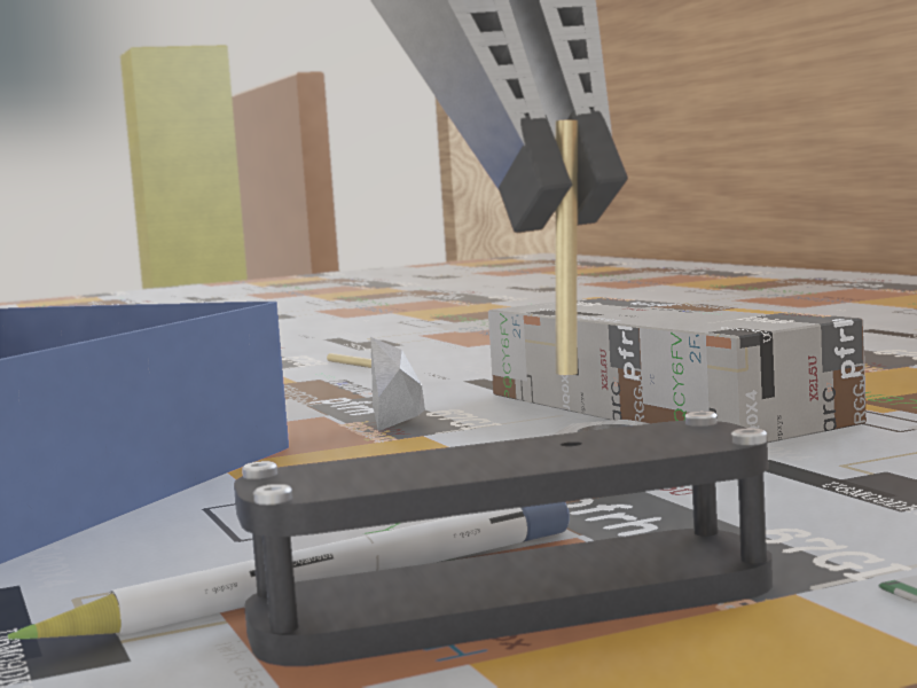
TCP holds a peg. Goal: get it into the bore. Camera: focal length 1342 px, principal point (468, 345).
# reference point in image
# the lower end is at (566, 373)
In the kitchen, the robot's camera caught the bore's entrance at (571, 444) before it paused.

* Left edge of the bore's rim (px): (560, 444)
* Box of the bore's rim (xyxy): [560, 441, 582, 446]
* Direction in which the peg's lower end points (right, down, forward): [0.01, 0.99, 0.12]
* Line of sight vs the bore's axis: 78.4°
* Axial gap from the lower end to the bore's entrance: 15.0 mm
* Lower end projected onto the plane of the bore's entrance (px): (570, 450)
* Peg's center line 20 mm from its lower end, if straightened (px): (560, 269)
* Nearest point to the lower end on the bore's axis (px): (566, 369)
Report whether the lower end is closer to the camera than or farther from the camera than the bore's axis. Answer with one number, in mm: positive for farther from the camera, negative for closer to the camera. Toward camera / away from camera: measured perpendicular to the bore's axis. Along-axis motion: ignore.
-5.6
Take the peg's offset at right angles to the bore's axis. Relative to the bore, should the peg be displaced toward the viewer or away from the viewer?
Away from the viewer
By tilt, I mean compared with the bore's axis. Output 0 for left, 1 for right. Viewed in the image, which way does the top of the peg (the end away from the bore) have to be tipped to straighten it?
0
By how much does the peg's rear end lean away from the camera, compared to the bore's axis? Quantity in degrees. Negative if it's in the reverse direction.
0.5
